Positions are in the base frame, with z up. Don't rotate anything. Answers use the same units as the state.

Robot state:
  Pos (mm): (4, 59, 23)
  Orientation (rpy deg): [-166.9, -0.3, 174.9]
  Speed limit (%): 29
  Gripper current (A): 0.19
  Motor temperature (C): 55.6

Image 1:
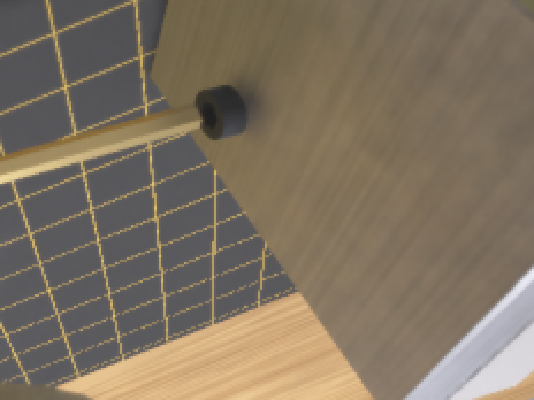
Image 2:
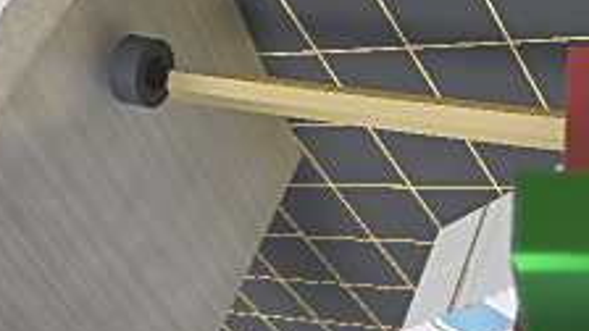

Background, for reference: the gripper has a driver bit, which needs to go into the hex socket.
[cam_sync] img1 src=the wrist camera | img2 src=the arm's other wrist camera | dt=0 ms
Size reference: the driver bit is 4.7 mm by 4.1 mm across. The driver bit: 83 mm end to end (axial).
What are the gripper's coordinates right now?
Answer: (4, 59, 23)
